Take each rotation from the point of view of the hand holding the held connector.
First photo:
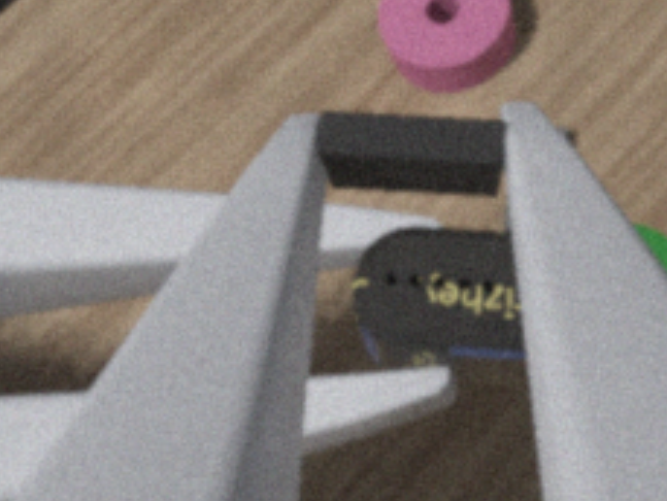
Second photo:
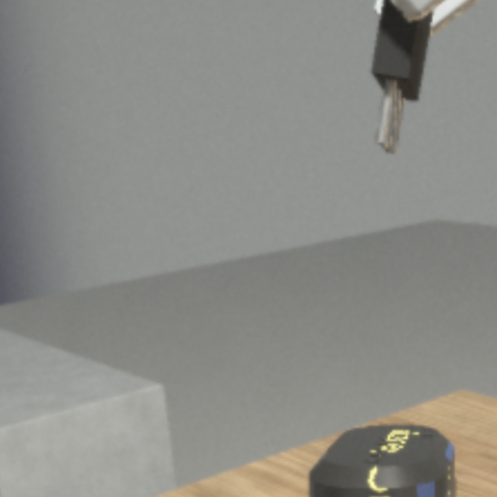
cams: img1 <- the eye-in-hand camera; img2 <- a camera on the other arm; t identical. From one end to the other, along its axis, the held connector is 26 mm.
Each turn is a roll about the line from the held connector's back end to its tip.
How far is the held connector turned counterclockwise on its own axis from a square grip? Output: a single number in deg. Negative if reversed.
-6
